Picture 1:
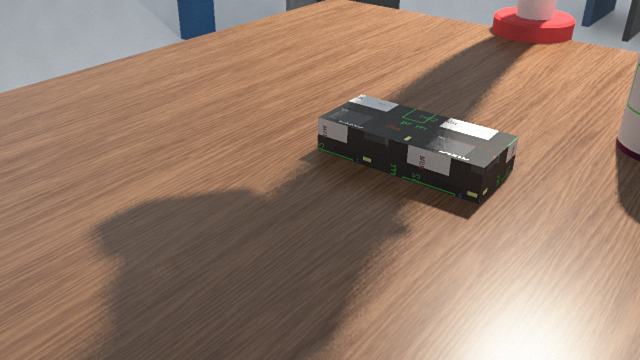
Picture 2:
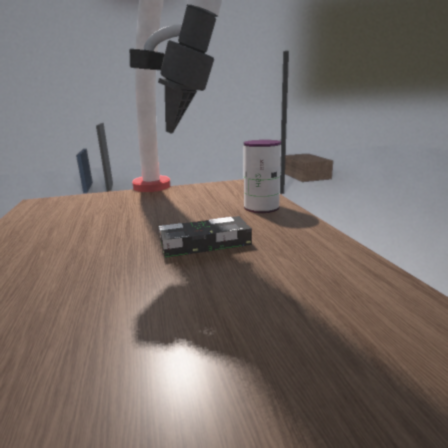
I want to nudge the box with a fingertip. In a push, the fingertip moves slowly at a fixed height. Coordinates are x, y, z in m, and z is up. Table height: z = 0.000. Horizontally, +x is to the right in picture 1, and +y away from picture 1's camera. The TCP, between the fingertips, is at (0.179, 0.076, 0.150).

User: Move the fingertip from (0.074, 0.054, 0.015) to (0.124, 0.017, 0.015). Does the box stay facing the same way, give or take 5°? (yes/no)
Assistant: yes
